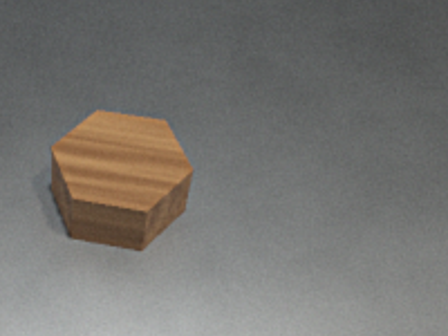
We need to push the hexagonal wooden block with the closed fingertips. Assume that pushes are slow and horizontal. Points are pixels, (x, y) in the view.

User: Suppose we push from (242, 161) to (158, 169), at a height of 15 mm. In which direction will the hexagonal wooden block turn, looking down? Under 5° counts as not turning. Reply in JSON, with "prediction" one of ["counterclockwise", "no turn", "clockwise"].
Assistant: {"prediction": "no turn"}
